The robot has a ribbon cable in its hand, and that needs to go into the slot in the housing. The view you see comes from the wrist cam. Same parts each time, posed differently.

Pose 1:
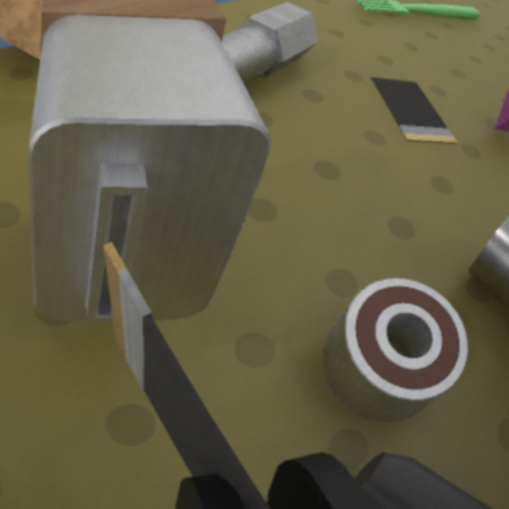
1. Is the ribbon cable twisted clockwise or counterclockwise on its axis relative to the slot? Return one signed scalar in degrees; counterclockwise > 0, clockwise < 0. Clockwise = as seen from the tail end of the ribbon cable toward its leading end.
9

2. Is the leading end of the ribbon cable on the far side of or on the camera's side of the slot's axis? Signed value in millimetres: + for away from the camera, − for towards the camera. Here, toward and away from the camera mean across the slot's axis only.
0

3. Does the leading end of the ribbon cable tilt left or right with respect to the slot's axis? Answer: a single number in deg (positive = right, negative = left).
-21

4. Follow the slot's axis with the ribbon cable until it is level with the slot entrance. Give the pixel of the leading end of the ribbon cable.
(112, 268)

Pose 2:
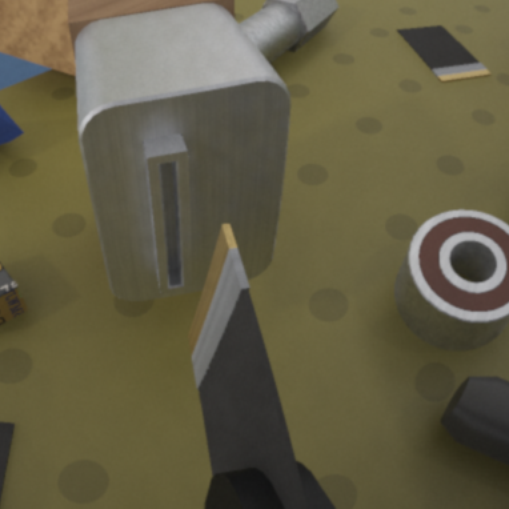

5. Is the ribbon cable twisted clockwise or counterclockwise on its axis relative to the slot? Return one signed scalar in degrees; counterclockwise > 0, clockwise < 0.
-9

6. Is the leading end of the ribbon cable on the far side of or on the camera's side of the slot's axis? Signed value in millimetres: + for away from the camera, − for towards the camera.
2

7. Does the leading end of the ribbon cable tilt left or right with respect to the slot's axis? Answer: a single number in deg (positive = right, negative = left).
1

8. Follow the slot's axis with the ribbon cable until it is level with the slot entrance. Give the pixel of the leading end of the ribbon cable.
(193, 238)

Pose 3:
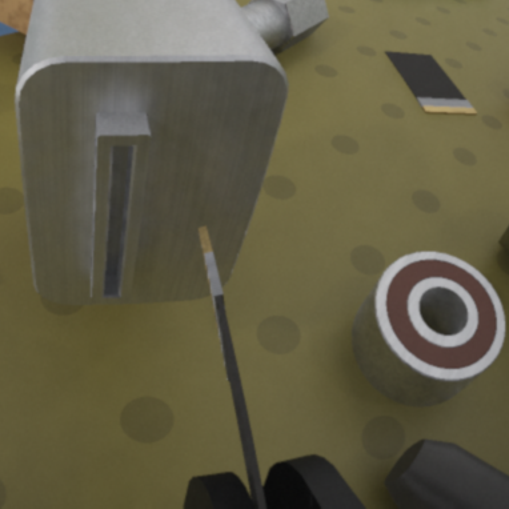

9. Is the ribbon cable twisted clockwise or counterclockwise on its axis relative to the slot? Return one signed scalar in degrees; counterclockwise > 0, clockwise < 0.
16

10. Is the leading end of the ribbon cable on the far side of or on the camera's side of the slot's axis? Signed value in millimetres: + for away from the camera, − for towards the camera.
14

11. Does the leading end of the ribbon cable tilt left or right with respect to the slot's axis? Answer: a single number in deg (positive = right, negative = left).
0

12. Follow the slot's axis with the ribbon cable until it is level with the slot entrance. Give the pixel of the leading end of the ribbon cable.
(211, 277)

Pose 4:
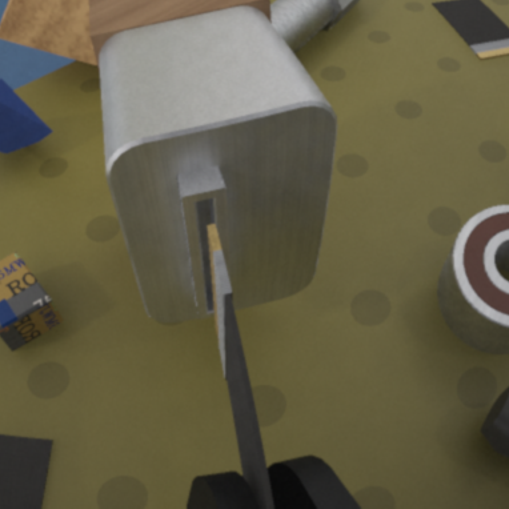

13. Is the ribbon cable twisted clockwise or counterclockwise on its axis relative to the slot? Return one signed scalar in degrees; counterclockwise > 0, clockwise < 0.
0

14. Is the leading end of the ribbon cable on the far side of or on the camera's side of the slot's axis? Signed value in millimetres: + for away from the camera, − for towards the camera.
0

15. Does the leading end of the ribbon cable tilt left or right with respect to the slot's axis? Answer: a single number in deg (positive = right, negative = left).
0

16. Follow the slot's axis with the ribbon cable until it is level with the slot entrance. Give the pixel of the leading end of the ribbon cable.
(211, 266)
